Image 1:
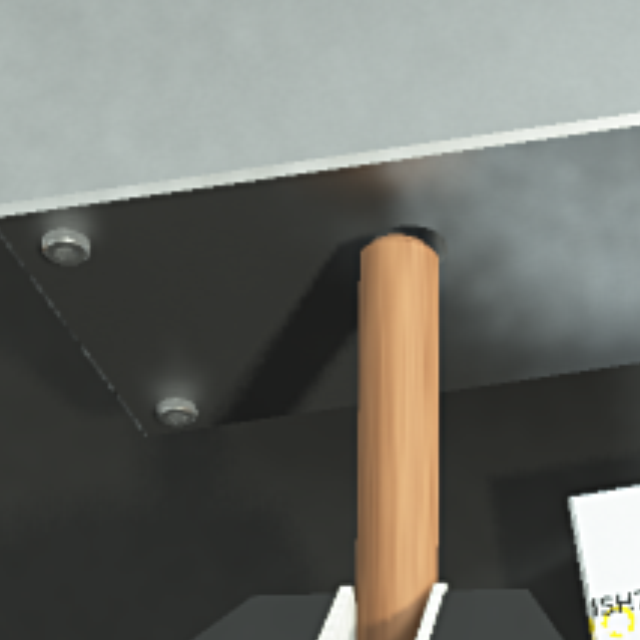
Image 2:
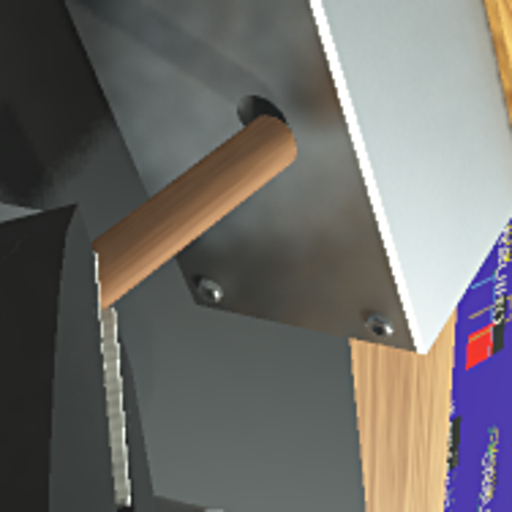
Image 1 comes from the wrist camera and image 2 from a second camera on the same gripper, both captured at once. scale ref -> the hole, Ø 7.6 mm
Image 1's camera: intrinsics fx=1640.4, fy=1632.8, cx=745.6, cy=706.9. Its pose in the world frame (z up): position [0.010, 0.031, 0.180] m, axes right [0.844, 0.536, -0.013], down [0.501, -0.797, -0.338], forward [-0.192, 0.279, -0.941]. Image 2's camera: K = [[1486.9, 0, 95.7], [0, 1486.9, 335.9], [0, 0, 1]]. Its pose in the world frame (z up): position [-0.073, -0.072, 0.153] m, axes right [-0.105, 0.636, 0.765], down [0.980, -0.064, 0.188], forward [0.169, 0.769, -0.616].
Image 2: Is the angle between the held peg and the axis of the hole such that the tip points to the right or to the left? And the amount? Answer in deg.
Right, 13°

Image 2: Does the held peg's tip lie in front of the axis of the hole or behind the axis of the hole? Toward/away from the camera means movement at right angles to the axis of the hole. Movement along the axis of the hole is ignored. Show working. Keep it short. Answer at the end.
Image 2: tip at (280, 135), hole at (261, 118)
Image 1: tip at (399, 247), hole at (408, 250)
Let g be the gap along the axis, d the offset away from image 2's camera, and s the offset to the right in image 2
s ≈ 3.3 mm
In image 2 it looks 0.3 mm out along the axis: 0.79 g + 0.61 d - 0.01 s = 0.3
In image 1 it looks -0.8 mm across the axis (right is positive): 0.81 d + 0.58 s = -0.8
Solving: g = 3.0 mm, d = -3.4 mm
So: In front

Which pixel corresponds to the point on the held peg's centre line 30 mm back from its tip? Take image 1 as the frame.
(397, 553)

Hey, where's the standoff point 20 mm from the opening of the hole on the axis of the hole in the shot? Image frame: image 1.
(428, 427)

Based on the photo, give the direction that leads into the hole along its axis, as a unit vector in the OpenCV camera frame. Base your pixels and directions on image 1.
[-0.16, -0.93, 0.34]

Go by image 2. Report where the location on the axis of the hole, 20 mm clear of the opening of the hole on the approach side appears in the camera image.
(182, 220)

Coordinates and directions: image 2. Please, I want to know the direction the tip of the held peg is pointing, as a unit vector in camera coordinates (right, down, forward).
[0.71, -0.56, 0.43]

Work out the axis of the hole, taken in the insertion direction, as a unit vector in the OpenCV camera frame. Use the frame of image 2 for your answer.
[0.54, -0.70, 0.46]

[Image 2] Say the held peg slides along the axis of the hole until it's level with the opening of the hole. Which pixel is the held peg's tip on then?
(291, 120)

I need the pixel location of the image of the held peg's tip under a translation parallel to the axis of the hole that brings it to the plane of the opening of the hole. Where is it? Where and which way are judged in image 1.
(396, 221)
